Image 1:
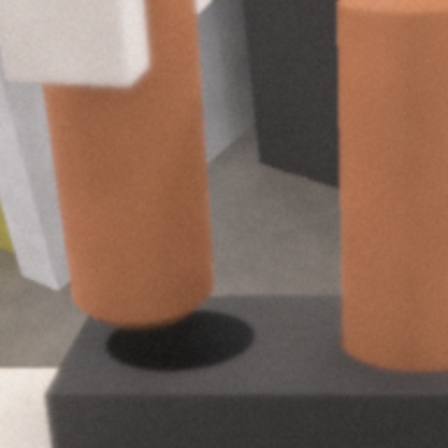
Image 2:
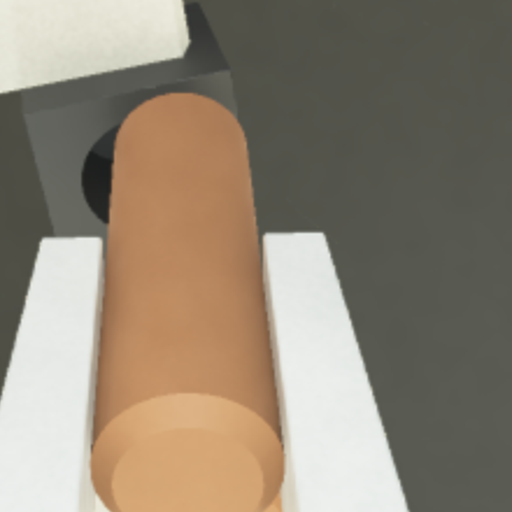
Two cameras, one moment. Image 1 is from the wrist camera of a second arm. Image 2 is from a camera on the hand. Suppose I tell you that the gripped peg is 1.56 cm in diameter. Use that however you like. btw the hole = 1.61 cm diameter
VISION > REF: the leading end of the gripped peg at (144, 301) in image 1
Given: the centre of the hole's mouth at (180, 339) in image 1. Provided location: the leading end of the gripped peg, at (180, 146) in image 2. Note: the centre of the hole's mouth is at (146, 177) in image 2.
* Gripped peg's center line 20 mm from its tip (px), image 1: (127, 130)
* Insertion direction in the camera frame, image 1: [0.04, 0.91, 0.40]
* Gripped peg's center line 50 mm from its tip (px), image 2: (186, 422)
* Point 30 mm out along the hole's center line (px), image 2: (180, 309)
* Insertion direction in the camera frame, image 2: [-0.13, -0.49, 0.87]
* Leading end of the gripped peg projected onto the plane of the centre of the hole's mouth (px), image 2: (177, 137)
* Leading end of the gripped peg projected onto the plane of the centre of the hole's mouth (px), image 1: (146, 321)
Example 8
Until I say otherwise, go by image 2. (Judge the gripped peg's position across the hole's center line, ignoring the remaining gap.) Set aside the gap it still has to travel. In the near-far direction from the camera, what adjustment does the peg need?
Move it farther from the camera.
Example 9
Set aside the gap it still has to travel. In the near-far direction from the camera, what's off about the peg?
It's too near the camera.
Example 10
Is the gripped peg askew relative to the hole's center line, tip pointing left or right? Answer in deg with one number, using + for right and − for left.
8
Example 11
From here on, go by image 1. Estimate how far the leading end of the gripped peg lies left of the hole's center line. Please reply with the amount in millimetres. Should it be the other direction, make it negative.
3.5
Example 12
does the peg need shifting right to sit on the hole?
yes
